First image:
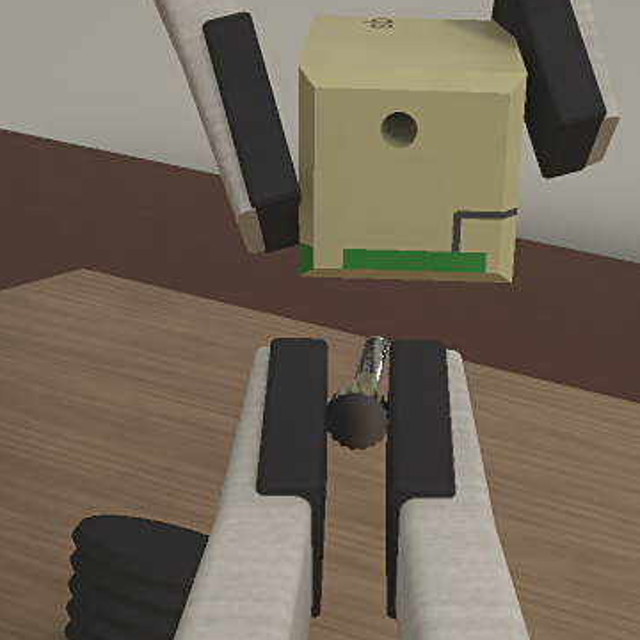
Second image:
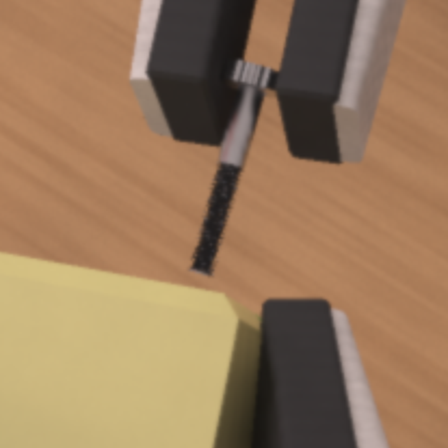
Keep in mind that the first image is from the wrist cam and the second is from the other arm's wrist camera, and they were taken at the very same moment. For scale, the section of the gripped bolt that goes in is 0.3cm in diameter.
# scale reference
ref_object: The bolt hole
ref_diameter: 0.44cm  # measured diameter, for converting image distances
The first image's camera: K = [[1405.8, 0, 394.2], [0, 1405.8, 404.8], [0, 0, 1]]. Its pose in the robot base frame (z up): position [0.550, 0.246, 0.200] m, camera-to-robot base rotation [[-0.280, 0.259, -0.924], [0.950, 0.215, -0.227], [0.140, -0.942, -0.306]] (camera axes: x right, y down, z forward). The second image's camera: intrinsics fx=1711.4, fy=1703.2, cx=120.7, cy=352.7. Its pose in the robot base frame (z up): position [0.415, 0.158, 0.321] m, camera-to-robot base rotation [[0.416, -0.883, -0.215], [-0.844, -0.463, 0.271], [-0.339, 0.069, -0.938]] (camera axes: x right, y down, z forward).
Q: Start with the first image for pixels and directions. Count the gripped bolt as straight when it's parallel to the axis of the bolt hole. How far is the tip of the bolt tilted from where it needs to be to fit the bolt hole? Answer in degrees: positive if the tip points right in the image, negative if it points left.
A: +5°
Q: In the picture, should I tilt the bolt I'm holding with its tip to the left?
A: Yes
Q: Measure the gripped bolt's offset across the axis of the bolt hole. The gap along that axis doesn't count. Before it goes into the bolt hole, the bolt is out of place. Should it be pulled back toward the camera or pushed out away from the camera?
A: Pulled back
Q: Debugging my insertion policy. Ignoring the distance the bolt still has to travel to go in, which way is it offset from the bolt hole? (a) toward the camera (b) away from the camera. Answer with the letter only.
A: b
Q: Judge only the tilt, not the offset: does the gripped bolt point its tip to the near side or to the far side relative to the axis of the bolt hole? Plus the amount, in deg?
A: Far side, 2°
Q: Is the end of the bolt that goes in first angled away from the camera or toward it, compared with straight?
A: away
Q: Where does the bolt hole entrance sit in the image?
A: (399, 130)
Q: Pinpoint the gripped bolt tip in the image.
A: (376, 346)
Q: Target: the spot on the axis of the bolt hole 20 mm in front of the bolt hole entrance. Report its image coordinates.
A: (398, 182)
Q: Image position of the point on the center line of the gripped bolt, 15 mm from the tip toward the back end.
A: (363, 396)
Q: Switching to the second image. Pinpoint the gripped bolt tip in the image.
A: (200, 273)
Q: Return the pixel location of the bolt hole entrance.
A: (120, 278)
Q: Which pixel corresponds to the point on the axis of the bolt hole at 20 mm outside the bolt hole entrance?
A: (165, 55)
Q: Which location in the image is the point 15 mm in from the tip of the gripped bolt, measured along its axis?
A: (239, 132)
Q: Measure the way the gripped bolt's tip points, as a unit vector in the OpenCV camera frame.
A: [-0.27, 0.96, 0.03]
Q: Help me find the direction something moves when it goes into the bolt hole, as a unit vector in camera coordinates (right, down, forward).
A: [-0.20, 0.98, -0.02]
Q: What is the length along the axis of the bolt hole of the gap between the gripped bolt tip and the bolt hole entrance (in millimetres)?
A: 4 mm
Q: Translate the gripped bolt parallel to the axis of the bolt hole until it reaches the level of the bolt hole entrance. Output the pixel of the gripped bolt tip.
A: (193, 308)
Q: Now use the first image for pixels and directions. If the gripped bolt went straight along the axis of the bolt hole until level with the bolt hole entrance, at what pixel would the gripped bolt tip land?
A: (376, 334)
